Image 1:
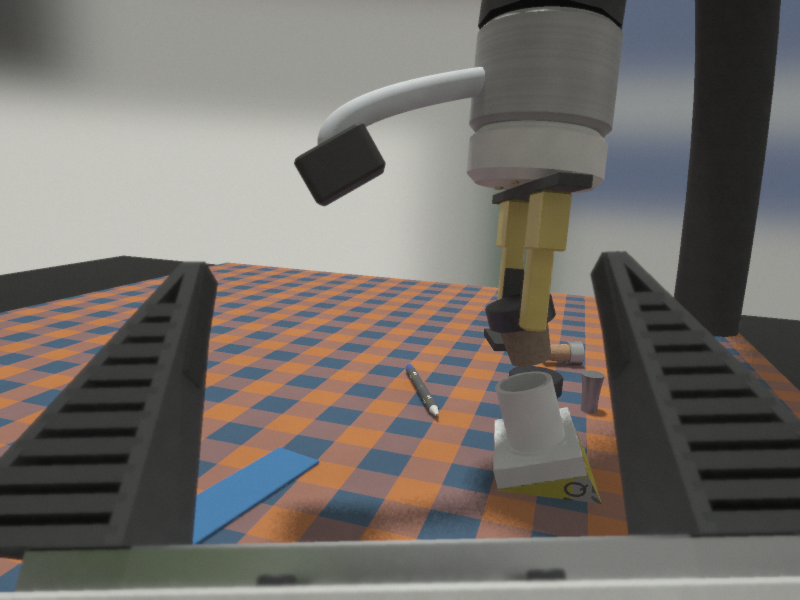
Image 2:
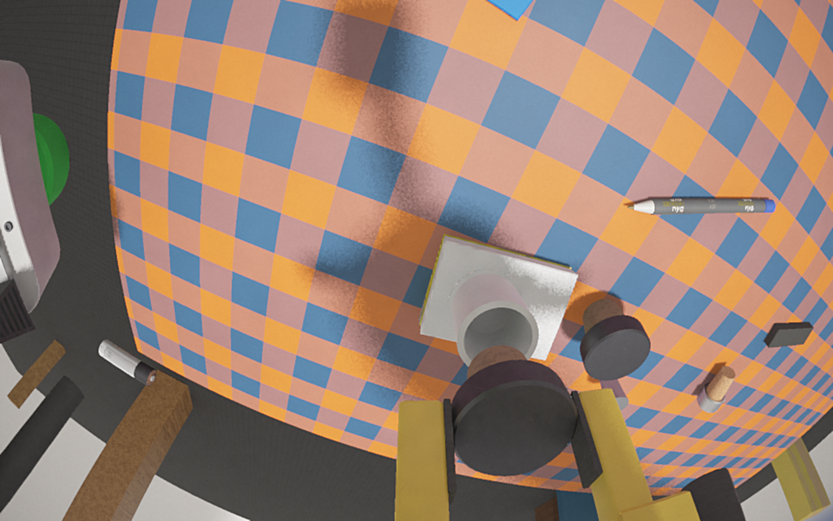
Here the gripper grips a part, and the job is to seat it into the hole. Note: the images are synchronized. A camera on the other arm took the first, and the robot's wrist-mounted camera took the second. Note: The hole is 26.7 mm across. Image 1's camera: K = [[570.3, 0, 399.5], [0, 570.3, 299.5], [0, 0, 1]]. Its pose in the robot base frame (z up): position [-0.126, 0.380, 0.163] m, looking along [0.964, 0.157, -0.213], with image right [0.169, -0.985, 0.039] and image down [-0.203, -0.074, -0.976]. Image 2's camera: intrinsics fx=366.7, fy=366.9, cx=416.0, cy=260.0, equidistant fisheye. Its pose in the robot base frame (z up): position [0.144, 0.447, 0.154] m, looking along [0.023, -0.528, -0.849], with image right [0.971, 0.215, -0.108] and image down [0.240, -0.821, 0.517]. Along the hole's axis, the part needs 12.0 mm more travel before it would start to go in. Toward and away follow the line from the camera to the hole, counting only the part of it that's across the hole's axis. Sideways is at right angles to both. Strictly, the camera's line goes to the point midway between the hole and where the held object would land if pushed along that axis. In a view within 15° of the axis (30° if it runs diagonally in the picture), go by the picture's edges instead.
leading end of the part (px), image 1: (531, 359)
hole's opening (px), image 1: (523, 382)
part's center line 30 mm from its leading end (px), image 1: (519, 308)
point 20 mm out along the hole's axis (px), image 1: (515, 348)
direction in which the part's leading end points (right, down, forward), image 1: [0.26, 0.95, 0.16]
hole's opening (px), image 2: (498, 340)
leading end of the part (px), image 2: (498, 372)
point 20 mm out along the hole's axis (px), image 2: (508, 367)
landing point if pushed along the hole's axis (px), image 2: (493, 356)
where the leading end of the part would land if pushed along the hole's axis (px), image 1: (535, 379)

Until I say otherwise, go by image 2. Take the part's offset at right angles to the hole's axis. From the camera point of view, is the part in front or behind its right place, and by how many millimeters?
Behind, 6 mm

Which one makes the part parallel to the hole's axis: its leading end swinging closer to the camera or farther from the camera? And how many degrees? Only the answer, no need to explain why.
0 degrees

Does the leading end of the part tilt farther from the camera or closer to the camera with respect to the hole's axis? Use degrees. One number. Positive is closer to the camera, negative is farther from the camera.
0

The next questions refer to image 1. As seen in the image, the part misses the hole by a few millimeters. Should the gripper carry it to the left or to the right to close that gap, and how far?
To the left, 7 mm
